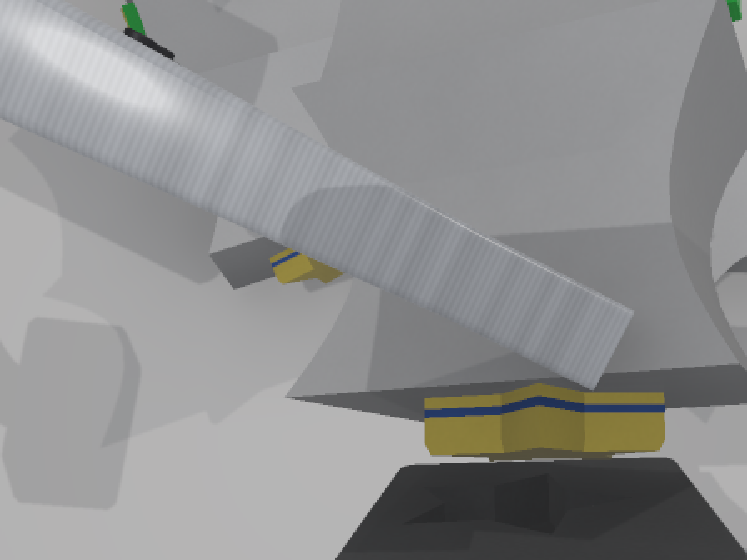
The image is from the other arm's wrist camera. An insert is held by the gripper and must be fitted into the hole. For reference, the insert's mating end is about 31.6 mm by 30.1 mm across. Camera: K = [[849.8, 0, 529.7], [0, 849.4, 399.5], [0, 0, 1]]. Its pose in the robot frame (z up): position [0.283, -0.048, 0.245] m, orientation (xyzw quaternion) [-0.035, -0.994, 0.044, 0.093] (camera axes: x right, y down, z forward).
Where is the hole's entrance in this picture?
(511, 500)
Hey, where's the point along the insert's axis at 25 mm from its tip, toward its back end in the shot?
(542, 277)
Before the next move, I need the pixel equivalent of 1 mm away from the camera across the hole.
1.9
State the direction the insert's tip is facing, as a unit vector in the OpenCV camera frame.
[0.02, 0.99, -0.12]
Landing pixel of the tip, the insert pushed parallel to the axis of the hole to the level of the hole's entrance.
(547, 500)
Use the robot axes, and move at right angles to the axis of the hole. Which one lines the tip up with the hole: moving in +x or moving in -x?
+x
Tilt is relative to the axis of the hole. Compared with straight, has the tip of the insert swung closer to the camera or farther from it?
closer
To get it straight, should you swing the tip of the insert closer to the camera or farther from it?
farther
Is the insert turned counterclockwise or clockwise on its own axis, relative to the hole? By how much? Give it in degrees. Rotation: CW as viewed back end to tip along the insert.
21° clockwise
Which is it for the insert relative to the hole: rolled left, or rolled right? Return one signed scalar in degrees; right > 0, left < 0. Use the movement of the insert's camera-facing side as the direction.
-21
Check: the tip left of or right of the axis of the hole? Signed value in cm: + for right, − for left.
0.49
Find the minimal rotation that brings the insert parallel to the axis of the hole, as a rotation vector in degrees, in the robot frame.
[-15, 1, 4]
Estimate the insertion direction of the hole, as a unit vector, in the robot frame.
[0.00, 0.97, -0.23]
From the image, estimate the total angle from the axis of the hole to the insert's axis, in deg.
15
